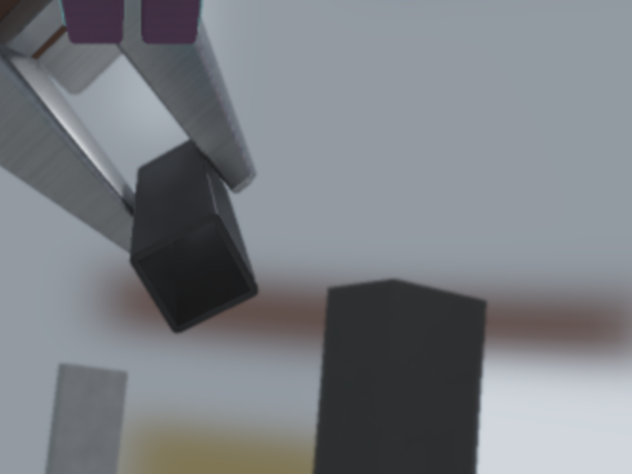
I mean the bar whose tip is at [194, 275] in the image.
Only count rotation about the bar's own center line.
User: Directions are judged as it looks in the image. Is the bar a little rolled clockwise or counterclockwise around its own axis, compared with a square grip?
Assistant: clockwise
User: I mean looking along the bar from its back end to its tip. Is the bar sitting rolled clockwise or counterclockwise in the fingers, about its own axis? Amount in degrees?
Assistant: 11 deg counterclockwise
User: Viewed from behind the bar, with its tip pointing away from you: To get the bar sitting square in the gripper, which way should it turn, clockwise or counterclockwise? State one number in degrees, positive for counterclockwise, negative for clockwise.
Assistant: -11
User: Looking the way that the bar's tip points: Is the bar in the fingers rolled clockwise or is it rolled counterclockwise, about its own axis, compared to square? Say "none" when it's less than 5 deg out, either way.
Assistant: counterclockwise
